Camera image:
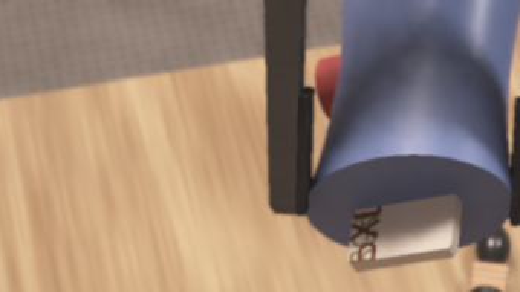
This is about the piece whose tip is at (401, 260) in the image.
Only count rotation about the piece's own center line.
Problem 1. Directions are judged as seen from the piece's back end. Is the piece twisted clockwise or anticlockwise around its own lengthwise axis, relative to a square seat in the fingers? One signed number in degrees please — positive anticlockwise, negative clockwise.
-22.6
